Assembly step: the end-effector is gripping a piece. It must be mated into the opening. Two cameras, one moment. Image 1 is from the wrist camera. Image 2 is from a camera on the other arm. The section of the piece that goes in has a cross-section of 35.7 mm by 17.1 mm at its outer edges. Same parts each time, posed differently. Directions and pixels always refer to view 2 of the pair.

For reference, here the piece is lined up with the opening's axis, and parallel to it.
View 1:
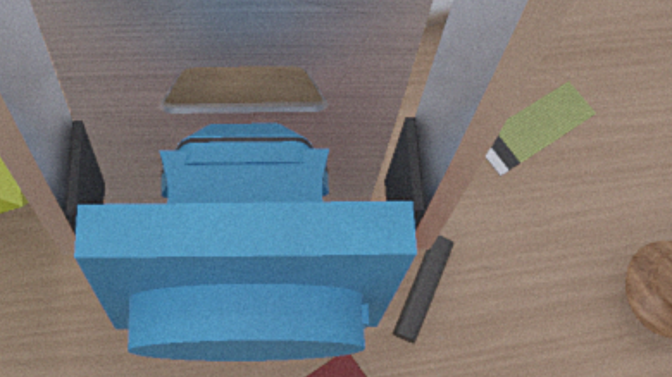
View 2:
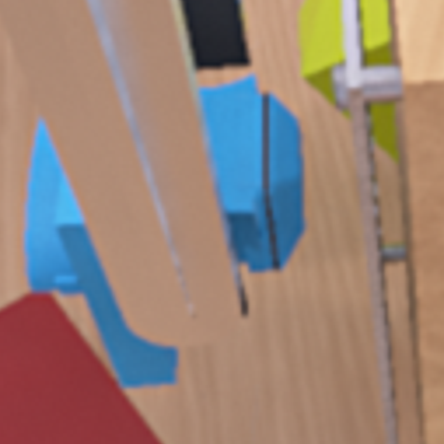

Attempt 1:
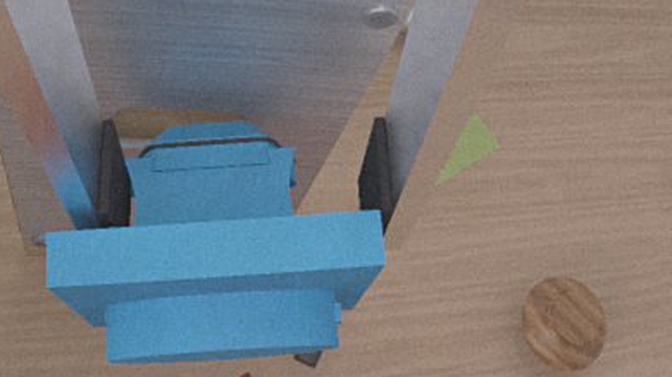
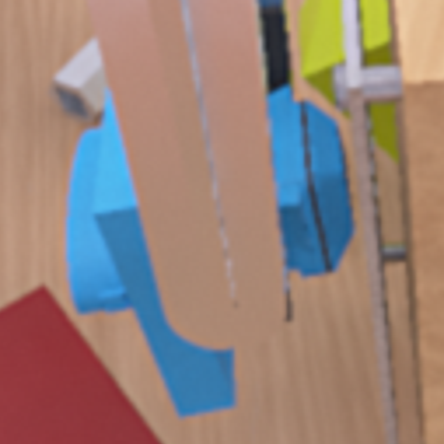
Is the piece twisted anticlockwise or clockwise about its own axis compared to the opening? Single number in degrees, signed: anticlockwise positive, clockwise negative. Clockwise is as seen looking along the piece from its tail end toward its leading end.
+9
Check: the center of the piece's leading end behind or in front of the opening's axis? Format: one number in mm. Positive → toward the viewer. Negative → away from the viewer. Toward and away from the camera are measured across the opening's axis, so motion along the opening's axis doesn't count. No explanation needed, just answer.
+7.9
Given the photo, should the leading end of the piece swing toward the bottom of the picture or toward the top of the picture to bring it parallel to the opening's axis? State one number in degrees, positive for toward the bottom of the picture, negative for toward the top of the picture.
+6
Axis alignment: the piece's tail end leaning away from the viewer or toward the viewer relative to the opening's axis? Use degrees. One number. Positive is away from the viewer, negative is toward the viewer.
+1
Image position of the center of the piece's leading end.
(344, 168)
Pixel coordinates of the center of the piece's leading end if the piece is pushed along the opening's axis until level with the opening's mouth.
(361, 166)
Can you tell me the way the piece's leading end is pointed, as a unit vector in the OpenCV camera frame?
[0.98, -0.19, 0.04]
